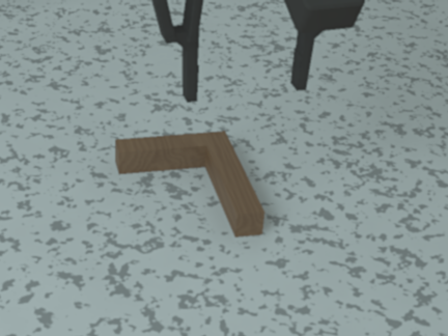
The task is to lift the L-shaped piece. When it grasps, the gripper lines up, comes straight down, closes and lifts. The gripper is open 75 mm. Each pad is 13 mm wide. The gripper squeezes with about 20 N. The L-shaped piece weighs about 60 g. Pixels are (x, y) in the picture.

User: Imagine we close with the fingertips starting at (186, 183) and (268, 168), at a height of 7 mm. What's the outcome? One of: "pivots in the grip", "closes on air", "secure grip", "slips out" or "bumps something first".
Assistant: secure grip
